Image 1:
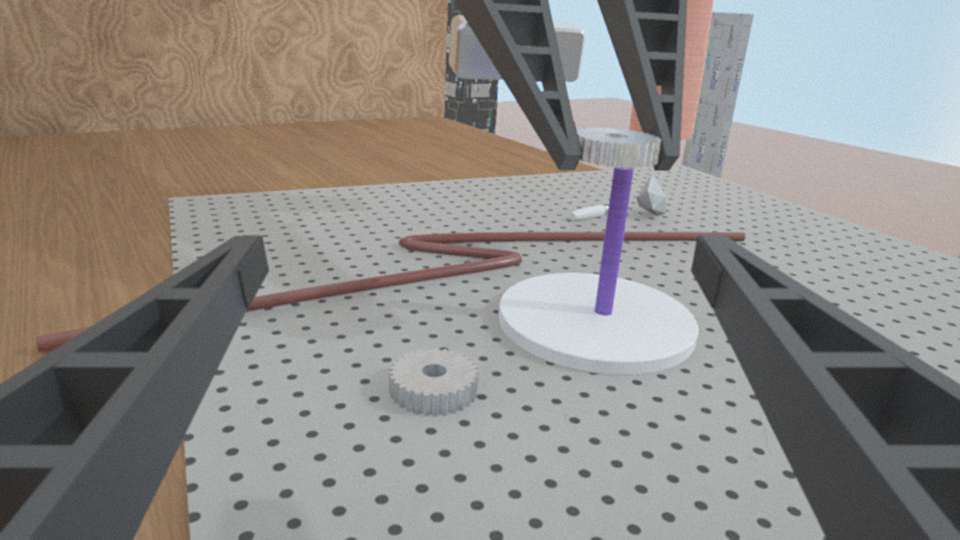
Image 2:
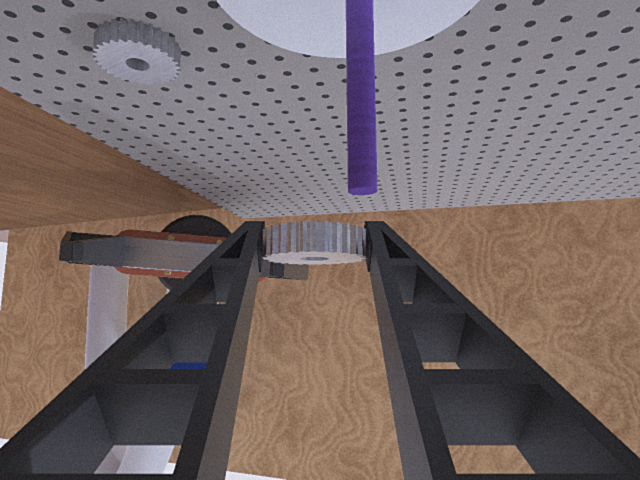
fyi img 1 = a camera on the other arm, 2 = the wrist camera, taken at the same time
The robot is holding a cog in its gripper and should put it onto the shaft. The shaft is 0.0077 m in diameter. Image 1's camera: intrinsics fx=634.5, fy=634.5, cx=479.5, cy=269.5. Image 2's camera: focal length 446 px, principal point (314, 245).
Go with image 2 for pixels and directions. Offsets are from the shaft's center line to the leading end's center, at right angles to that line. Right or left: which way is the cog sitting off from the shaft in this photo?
left
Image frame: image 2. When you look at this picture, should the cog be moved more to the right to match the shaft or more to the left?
right
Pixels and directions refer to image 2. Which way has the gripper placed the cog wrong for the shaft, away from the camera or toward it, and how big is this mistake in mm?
Away from the camera, 16 mm.
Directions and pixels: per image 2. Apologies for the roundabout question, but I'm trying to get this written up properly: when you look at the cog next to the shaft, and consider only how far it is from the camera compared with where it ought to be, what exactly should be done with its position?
Move it closer to the camera
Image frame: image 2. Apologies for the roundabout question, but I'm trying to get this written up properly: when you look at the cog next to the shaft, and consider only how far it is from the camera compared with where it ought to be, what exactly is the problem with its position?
It's too far from the camera
